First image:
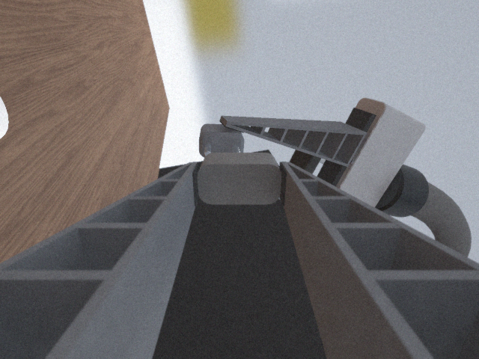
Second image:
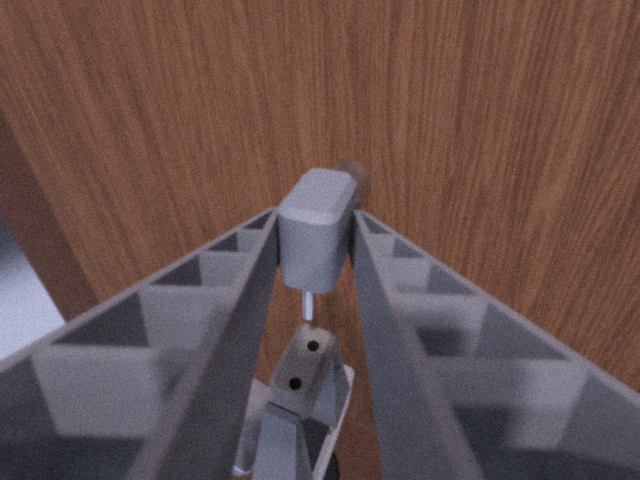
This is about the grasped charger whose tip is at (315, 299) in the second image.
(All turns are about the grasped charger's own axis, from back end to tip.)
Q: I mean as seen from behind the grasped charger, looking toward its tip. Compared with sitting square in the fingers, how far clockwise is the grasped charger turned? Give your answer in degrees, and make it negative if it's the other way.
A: 17

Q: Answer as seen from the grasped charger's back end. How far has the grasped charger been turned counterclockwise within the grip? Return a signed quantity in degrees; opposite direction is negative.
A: -17

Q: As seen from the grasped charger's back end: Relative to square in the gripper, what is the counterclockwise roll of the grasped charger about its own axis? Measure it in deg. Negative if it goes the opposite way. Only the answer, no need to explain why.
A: -17

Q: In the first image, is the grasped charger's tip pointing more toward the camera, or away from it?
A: Toward
